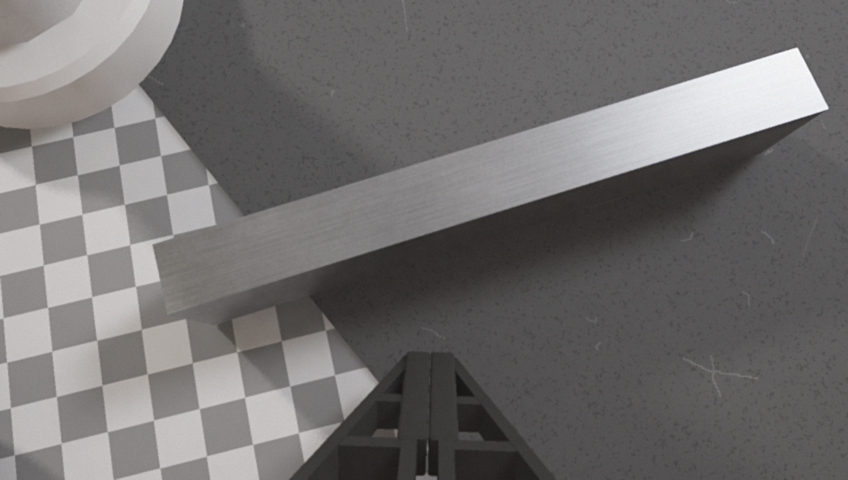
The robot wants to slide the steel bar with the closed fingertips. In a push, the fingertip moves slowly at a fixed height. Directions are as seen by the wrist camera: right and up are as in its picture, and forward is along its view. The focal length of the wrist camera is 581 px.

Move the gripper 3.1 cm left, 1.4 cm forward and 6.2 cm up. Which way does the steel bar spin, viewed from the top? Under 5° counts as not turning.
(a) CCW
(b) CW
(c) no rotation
b
